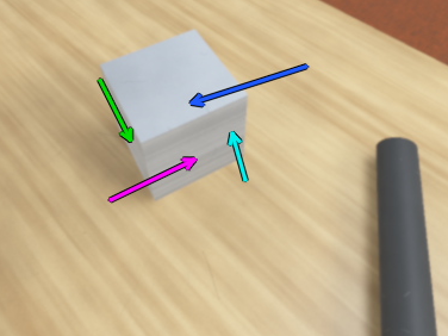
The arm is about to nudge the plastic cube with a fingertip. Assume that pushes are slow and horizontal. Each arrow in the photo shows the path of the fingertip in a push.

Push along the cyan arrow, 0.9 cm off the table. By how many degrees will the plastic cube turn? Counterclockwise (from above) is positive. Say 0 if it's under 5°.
22
